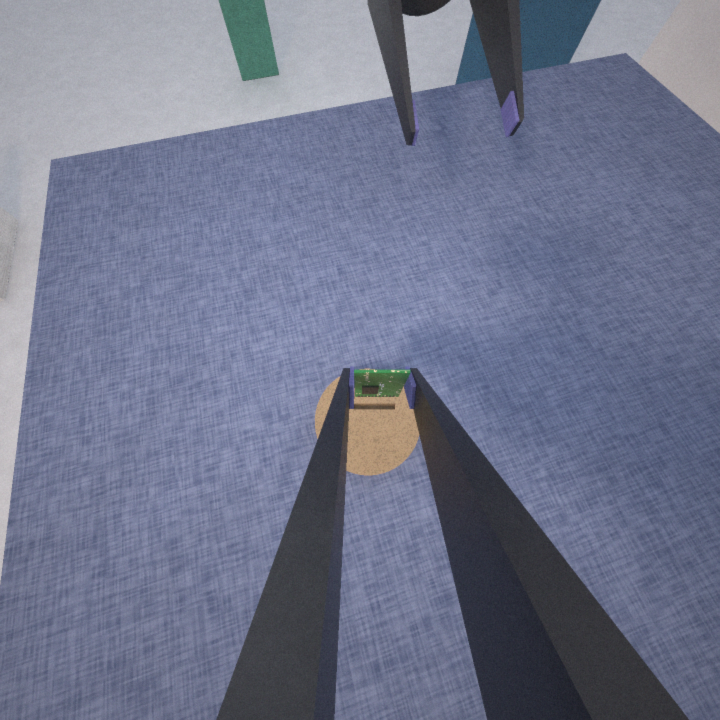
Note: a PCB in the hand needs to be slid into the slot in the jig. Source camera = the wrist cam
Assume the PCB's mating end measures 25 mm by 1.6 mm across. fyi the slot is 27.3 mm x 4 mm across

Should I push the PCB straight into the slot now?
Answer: Yes. It's lined up and straight, so slide it straight in.
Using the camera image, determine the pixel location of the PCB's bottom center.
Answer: [376, 395]
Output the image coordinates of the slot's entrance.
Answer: [374, 406]
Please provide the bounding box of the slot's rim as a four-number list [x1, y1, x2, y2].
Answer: [354, 403, 395, 409]
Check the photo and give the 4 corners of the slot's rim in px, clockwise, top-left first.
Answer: [354, 403], [394, 403], [395, 409], [354, 409]
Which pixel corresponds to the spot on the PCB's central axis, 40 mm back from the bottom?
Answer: [381, 373]
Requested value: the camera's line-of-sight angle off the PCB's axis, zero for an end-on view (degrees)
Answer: 15 degrees
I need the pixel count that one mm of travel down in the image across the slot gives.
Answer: 1.5
